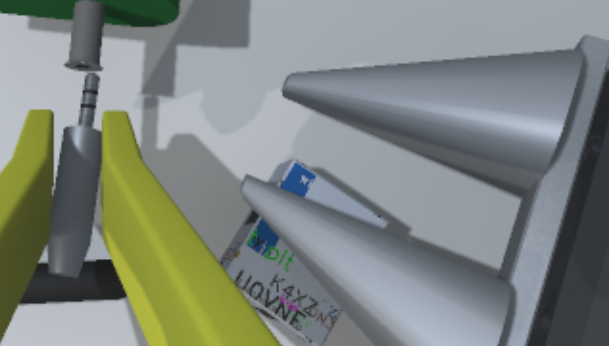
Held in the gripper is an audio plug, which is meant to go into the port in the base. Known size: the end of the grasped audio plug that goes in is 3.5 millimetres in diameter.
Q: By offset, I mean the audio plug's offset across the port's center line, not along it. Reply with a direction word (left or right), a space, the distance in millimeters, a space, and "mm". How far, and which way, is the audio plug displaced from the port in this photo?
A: right 2.4 mm
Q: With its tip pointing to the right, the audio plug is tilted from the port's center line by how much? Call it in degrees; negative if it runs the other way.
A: 3
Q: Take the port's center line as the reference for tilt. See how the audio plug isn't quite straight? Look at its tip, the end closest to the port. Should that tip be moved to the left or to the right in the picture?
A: Left
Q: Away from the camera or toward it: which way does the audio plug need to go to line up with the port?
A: toward
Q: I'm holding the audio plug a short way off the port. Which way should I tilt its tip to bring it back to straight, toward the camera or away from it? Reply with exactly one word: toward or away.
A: toward
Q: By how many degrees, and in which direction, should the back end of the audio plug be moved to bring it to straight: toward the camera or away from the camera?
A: 6°, away from the camera
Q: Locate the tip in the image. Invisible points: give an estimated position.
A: (92, 74)
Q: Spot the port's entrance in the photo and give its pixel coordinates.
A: (83, 66)
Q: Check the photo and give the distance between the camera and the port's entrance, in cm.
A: 17.7 cm
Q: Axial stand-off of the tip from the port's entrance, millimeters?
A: 0.3 mm
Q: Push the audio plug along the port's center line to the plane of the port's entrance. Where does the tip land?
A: (93, 73)
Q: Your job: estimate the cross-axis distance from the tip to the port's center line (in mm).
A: 6.4 mm
